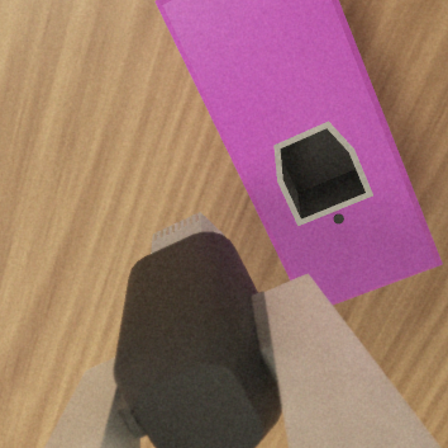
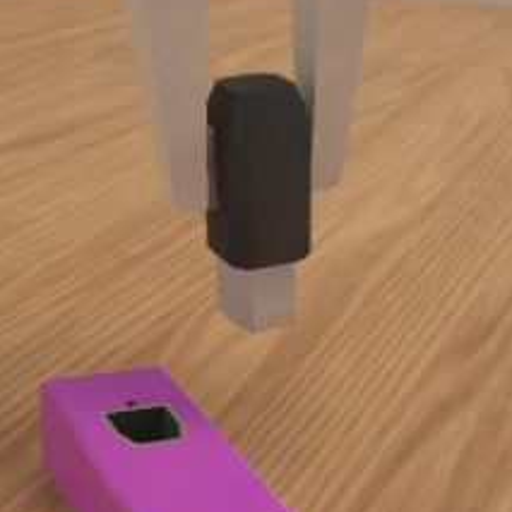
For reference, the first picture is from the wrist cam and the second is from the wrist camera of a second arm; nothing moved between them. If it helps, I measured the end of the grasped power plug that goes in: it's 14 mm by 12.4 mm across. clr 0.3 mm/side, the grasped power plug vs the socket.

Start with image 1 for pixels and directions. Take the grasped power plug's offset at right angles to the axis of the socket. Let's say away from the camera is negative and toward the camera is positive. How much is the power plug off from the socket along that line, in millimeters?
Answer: -6.7 mm

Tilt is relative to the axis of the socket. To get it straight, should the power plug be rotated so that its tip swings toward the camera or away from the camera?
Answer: Toward the camera

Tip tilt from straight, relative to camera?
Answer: 2° away from the camera.
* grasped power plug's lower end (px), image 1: (195, 257)
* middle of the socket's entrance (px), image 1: (318, 172)
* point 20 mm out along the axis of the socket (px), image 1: (327, 214)
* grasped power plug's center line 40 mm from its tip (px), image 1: (198, 390)
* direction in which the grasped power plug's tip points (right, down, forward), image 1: [0.01, -0.39, 0.92]
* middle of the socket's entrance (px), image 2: (146, 425)
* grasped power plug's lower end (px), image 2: (260, 317)
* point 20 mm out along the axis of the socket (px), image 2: (148, 334)
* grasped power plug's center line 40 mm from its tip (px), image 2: (255, 115)
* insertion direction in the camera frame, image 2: [-0.05, 0.87, 0.49]
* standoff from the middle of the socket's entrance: 22.3 mm
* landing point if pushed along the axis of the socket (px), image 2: (253, 416)
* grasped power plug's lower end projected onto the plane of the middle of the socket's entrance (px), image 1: (203, 207)
